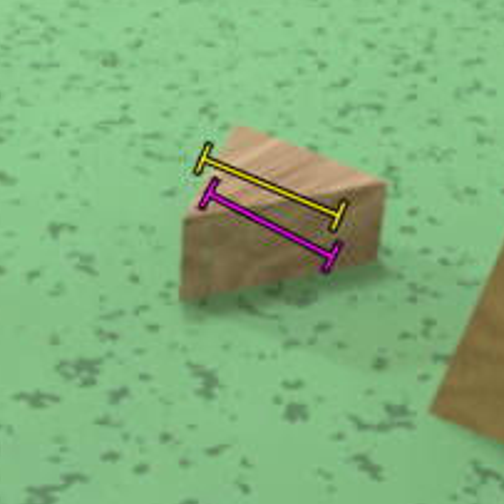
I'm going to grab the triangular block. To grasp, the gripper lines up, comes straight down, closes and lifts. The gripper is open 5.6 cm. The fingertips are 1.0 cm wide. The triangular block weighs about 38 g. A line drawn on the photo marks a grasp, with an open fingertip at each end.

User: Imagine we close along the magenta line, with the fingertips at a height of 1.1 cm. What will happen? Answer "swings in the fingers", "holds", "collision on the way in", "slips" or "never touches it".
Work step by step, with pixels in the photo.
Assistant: Open fingertips: (208, 193) and (331, 256)
Way in: clear.
The fingers overlap it by 2.0 cm from their tips.
Width at the pads: 4.6 cm
Once gripped, the pads press on it about 25° from head-on.
Weight: about 38 g
Center of mass: (266, 211), 0.1 cm horizontally from the middle of where it's gripped
The pads can hold that.
Answer: holds
